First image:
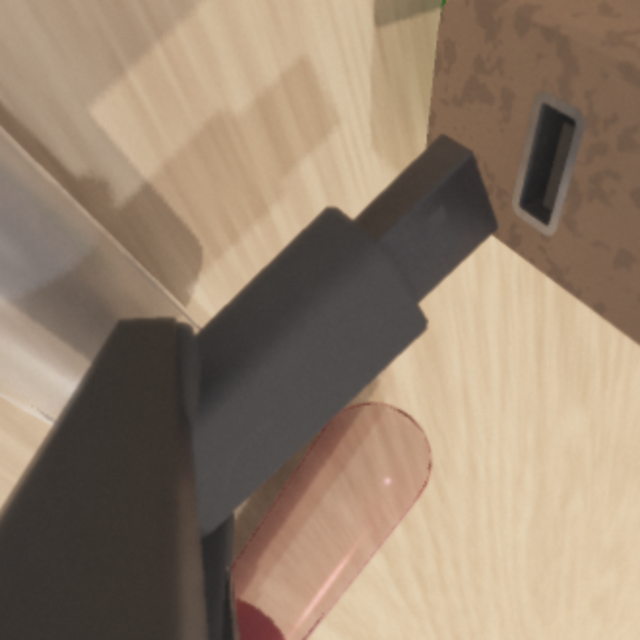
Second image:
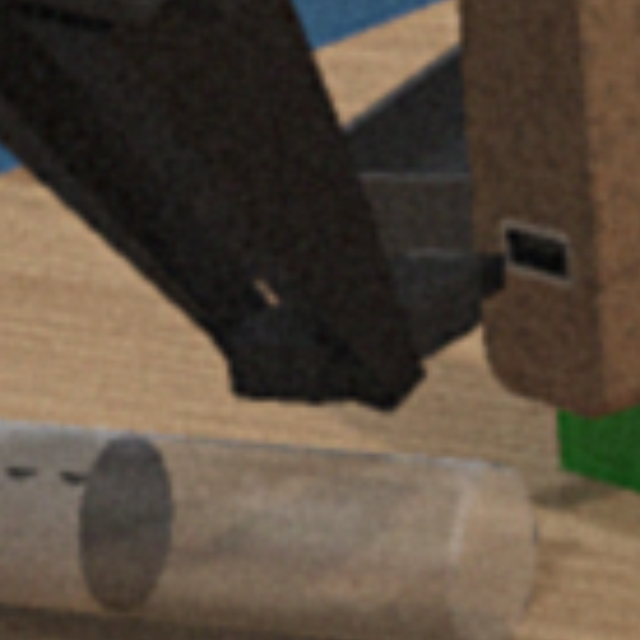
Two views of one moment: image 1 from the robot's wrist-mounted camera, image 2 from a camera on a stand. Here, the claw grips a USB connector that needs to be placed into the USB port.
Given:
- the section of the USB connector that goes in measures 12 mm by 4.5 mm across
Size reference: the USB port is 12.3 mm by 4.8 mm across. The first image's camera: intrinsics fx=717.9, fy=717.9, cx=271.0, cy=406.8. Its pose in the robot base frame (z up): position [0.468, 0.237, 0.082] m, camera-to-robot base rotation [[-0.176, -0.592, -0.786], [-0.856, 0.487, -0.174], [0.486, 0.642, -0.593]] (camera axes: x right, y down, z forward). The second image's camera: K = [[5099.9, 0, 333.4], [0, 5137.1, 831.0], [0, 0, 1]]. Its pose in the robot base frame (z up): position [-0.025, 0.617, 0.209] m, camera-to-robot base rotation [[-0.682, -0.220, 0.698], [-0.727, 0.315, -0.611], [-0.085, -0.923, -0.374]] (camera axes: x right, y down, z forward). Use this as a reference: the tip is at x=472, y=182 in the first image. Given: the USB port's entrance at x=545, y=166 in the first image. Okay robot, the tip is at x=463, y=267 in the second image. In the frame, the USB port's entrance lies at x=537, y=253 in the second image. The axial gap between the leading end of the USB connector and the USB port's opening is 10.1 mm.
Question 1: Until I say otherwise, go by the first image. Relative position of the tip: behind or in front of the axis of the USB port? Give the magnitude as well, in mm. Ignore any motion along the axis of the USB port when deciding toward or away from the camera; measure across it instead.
1.4 mm in front
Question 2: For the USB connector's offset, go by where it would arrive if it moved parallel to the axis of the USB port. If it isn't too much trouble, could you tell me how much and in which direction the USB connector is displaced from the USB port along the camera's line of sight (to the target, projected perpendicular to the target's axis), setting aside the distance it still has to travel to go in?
1.4 mm toward the camera
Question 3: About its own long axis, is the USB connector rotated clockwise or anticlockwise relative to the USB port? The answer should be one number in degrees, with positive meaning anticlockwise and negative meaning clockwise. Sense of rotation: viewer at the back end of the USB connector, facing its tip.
0
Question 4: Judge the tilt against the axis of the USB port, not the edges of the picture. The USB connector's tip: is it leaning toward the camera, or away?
toward
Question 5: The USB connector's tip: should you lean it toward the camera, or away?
away
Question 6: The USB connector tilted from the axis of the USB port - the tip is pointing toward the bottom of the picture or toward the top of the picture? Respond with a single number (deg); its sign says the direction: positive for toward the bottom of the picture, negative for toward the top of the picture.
-22
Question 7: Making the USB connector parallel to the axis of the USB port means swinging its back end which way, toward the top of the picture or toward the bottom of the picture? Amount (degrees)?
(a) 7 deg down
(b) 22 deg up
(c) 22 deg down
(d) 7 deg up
b
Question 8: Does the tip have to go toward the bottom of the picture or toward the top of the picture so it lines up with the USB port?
Down
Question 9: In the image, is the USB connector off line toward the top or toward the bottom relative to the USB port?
Toward the top
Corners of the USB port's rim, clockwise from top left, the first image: x=542, y=100, x=577, y=120, x=548, y=227, x=518, y=206
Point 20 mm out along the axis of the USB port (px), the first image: x=388, y=231
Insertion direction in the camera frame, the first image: [0.87, -0.41, 0.27]
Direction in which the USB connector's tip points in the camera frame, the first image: [0.72, -0.69, -0.08]
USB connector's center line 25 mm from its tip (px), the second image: x=374, y=318
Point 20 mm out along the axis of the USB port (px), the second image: x=409, y=290
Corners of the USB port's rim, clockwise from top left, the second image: x=505, y=226, x=566, y=242, x=569, y=280, x=508, y=263
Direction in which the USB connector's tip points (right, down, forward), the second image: [0.45, -0.33, 0.83]
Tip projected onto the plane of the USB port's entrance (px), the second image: x=527, y=249
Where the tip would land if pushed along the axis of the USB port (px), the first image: x=551, y=150
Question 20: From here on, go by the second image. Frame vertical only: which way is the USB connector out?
Toward the top
